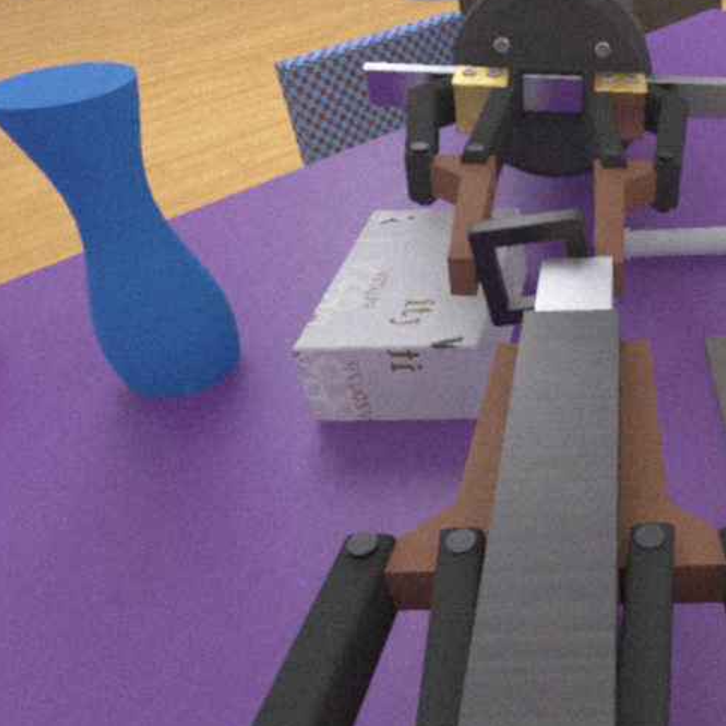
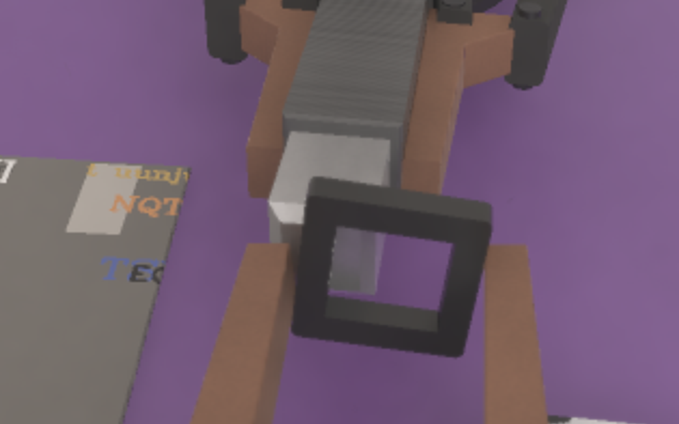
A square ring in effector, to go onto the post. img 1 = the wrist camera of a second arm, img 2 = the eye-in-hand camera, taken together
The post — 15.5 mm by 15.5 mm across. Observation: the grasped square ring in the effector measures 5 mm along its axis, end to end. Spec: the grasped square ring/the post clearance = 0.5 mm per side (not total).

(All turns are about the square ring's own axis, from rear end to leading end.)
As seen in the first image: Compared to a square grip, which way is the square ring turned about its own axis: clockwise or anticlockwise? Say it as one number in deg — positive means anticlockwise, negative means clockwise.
+10

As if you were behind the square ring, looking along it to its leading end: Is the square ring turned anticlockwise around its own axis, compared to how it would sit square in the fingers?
No
